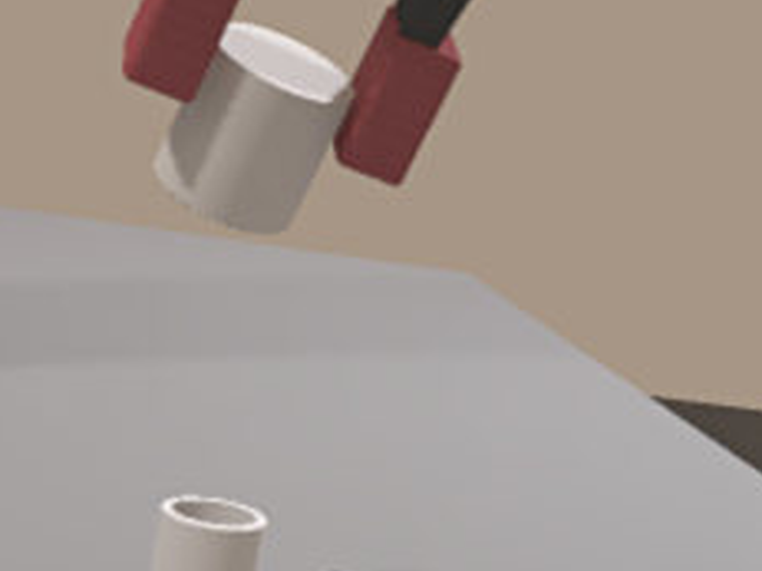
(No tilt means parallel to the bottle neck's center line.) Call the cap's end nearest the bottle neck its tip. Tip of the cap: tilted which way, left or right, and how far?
15° to the left
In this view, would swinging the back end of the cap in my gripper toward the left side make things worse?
No
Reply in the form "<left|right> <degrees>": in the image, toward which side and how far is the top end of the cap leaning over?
right 15
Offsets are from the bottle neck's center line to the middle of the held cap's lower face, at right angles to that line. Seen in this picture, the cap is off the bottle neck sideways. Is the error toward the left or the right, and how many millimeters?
Toward the left, 5.9 mm
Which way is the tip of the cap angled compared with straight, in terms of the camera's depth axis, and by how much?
Away from the camera, 16°
